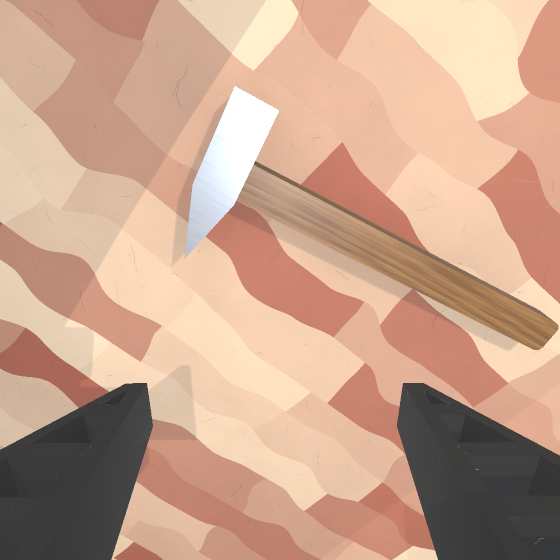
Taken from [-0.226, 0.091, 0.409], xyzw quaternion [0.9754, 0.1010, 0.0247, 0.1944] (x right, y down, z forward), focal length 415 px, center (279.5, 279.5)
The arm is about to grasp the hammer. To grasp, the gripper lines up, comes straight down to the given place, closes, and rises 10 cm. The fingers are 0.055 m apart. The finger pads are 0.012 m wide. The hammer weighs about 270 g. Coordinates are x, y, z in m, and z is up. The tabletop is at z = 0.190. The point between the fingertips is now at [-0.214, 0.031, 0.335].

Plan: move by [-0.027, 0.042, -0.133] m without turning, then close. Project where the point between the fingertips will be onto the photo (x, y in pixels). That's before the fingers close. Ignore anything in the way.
[237, 138]

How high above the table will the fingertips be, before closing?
0.012 m

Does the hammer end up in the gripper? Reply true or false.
true
